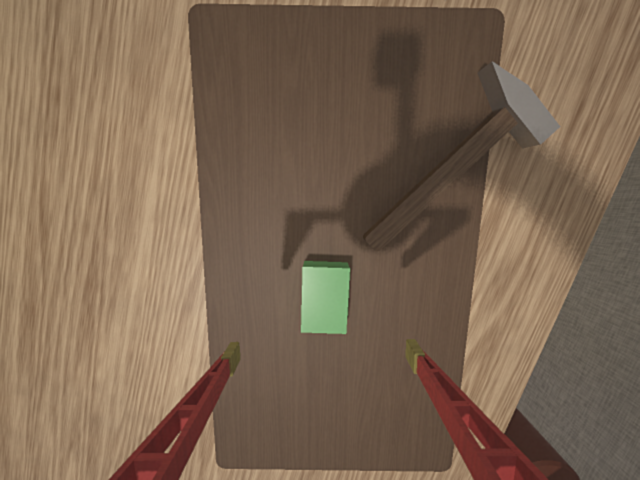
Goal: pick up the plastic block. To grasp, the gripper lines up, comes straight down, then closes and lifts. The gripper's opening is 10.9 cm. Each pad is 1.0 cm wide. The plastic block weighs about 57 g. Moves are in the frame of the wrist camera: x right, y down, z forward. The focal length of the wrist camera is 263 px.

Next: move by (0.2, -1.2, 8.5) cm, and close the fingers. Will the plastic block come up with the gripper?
Yes

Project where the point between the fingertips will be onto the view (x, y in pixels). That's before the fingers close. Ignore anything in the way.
(324, 300)

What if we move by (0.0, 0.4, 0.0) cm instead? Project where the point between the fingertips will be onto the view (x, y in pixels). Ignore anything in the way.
(322, 355)

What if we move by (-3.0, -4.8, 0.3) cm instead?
(278, 275)

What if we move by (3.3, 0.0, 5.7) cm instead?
(360, 322)

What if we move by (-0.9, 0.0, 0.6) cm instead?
(310, 346)

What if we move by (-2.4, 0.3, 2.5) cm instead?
(291, 339)

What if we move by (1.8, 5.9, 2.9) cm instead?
(345, 411)

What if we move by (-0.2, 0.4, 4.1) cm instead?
(319, 333)

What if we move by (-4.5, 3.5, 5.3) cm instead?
(269, 364)
